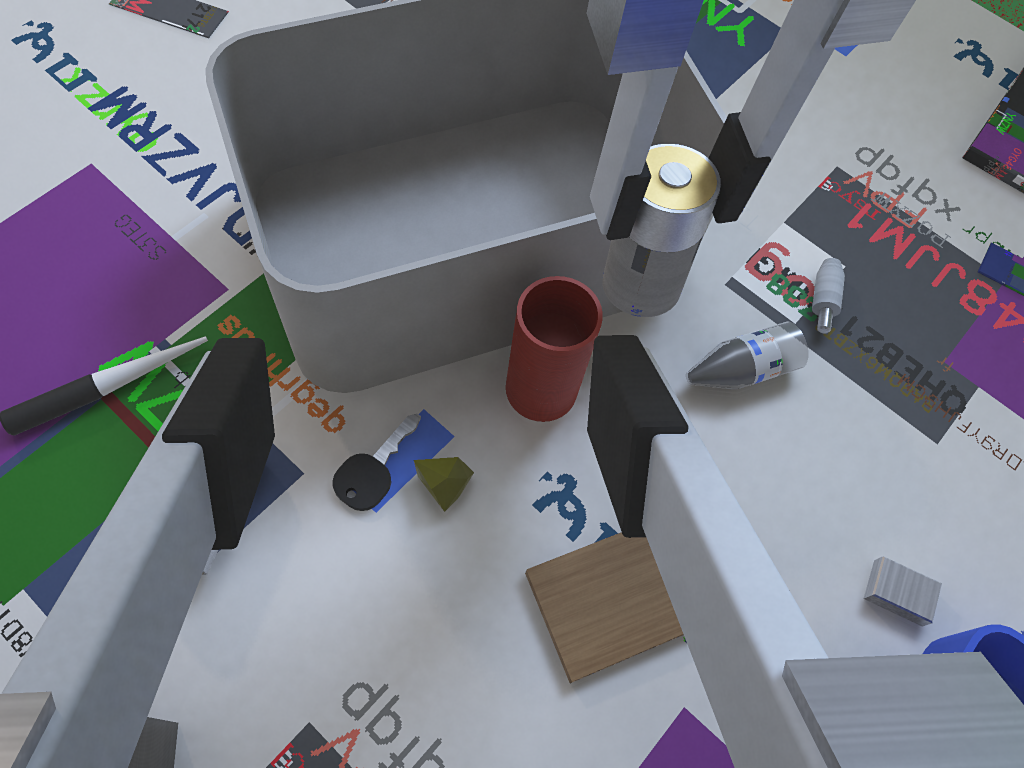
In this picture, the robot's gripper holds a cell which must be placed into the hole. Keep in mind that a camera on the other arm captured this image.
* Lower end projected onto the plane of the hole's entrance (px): [631, 310]

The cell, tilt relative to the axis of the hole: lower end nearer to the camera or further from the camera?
Nearer

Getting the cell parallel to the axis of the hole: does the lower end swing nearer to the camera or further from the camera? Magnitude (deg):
Further, 4°
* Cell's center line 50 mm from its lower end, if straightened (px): [679, 187]
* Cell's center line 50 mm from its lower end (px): [674, 177]

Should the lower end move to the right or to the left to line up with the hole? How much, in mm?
Left, 23 mm
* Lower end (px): [641, 284]

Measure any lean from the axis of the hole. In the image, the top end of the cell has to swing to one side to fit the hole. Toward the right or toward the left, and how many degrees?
Toward the right, 3°

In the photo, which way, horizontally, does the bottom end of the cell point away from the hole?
Right
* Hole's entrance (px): [559, 312]
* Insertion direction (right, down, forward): [-0.07, 0.43, 0.90]

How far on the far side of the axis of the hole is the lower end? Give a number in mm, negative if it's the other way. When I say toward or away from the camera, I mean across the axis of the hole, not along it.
9

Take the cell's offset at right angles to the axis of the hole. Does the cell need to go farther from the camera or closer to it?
Closer to the camera, by 9 mm.
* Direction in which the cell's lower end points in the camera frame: [-0.04, 0.49, 0.87]
